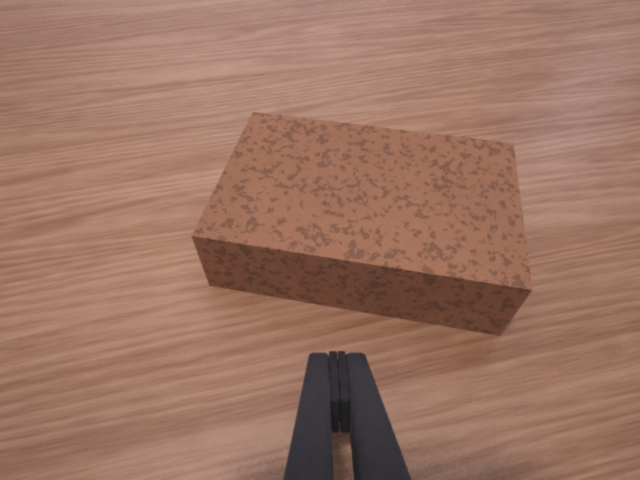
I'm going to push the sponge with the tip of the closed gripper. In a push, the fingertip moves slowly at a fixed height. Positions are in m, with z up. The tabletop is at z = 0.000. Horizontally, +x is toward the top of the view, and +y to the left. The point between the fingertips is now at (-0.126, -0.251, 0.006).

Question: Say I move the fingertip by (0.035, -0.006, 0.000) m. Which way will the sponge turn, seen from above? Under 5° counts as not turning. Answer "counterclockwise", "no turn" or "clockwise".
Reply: no turn
